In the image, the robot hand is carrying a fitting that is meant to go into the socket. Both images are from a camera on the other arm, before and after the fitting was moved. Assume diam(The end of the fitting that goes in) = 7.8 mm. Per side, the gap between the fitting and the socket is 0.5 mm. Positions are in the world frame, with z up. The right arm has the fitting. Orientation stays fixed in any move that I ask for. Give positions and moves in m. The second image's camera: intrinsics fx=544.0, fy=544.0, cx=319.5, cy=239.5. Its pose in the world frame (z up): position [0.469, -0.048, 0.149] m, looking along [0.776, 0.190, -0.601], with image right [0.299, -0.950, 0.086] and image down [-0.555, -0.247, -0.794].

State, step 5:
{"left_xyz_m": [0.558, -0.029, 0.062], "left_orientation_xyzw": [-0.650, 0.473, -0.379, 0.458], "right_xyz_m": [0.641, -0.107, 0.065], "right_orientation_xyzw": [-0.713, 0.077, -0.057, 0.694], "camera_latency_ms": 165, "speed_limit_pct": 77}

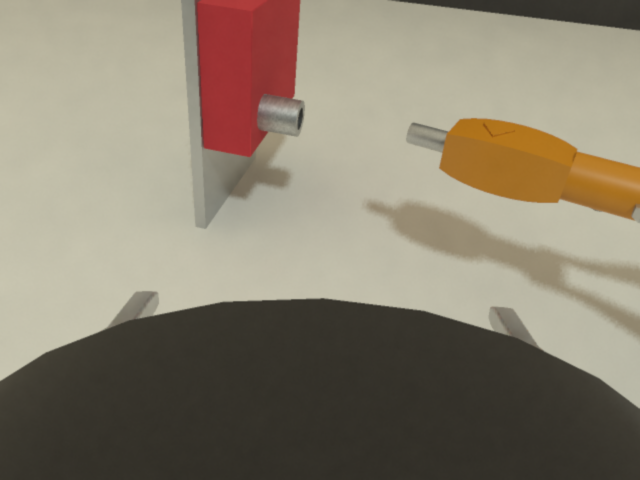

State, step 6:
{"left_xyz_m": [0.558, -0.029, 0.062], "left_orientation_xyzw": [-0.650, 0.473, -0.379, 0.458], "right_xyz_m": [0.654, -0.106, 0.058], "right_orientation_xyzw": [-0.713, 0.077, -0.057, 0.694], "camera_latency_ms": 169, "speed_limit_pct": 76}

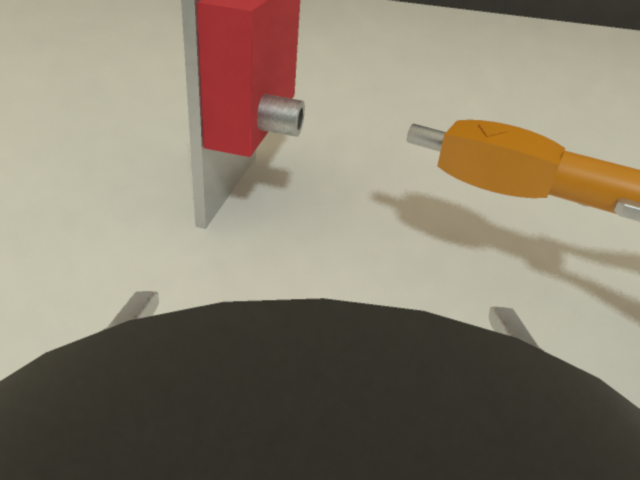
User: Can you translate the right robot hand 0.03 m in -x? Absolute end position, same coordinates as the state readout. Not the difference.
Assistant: [0.624, -0.106, 0.058]
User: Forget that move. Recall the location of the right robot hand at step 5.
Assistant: [0.641, -0.107, 0.065]
